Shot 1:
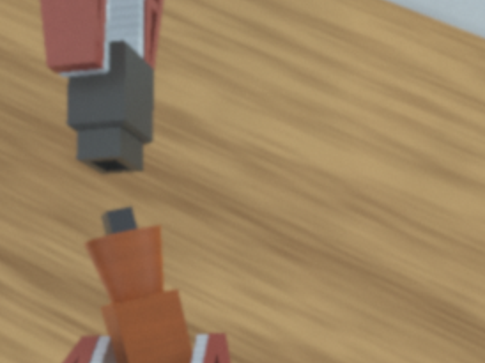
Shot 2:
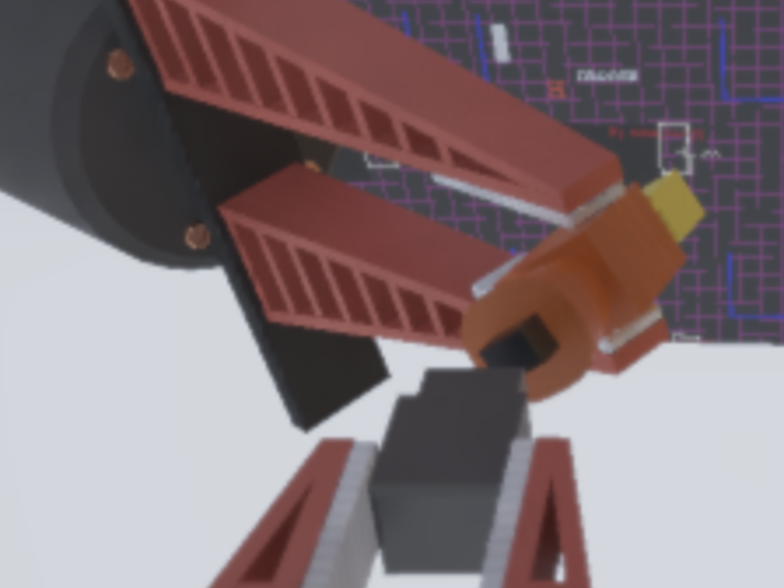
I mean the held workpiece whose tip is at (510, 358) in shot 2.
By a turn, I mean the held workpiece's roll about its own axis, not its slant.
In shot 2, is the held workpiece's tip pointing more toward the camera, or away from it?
Toward

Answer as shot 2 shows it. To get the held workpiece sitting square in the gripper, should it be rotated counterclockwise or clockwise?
Clockwise

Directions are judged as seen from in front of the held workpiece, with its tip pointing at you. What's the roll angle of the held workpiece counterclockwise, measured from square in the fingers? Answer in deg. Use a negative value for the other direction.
25.2
